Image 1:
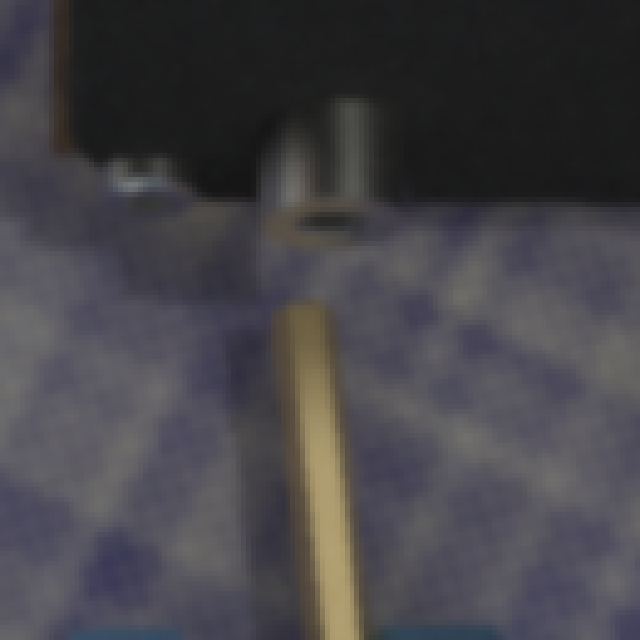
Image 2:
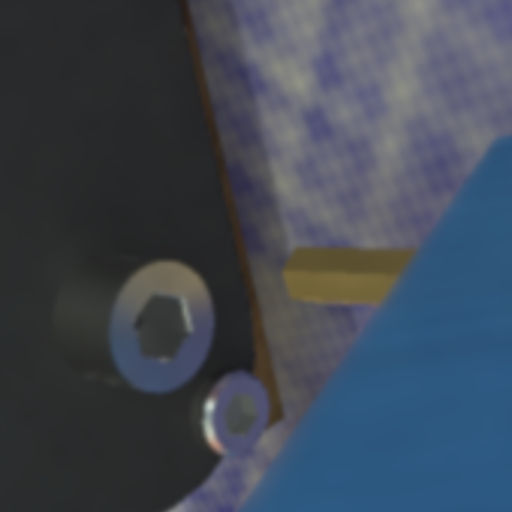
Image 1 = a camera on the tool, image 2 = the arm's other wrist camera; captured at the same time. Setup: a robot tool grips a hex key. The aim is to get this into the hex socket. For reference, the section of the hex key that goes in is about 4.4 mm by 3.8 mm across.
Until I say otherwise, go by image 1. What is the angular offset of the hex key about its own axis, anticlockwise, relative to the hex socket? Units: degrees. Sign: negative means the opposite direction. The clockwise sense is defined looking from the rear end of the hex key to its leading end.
2
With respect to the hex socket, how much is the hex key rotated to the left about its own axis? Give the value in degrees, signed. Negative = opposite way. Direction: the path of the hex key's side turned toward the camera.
2
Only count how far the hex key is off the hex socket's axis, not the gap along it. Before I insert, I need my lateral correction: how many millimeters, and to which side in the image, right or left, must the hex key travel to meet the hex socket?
2.2 mm, right
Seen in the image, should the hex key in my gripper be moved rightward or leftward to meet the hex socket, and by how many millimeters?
Rightward, 2.2 mm
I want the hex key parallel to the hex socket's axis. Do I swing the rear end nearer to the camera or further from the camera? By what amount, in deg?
1 degree nearer
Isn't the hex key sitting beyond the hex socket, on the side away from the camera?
Yes
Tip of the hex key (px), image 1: (302, 309)
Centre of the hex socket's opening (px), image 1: (333, 224)
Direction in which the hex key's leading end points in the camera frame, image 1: [-0.10, -0.98, 0.17]
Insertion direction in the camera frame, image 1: [-0.02, -0.98, 0.18]
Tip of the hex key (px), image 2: (302, 274)
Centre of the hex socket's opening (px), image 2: (163, 327)
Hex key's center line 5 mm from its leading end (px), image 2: (350, 275)
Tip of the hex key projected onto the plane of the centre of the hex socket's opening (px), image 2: (287, 271)
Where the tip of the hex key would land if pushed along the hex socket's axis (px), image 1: (301, 286)
